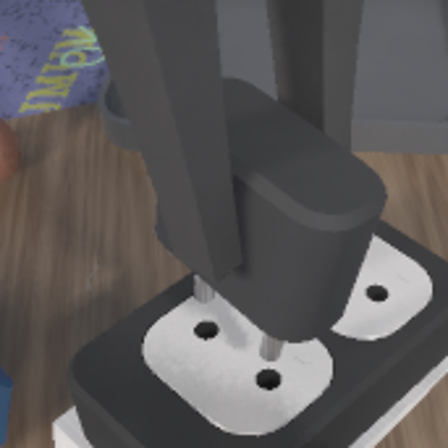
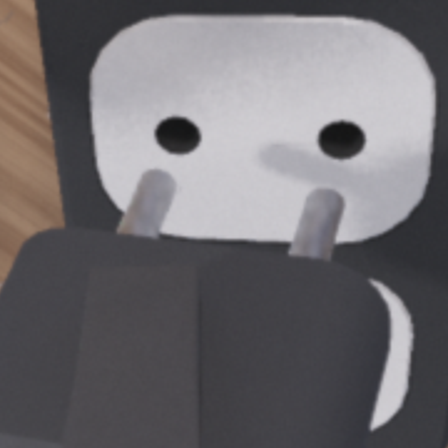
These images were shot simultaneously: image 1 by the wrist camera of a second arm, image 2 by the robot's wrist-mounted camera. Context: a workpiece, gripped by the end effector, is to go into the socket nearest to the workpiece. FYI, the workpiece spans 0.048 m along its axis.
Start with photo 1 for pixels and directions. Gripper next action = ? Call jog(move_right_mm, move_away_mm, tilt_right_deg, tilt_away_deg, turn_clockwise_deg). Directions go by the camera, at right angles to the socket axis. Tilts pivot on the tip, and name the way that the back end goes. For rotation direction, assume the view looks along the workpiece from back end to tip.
jog(0.1, 1.2, -7, 4, 1)
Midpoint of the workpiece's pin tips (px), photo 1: [236, 324]
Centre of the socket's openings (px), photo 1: [236, 354]
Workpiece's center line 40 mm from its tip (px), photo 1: [266, 176]
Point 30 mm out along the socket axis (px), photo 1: [235, 251]
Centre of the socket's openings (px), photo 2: [258, 138]
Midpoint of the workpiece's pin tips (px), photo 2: [241, 190]
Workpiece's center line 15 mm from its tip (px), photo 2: [207, 283]
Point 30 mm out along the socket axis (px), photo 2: [230, 314]
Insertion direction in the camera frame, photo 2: [0.18, -0.74, 0.64]
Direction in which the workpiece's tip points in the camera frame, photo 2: [0.31, -0.76, 0.58]
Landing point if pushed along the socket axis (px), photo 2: [251, 131]
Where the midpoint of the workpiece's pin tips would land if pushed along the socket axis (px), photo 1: [236, 358]
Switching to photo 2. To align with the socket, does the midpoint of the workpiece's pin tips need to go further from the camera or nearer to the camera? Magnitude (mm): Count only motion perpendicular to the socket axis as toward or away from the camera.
Further, 0.8 mm
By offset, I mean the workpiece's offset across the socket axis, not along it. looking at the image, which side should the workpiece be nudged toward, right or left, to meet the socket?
right
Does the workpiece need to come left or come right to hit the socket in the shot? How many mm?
Right, 0.9 mm
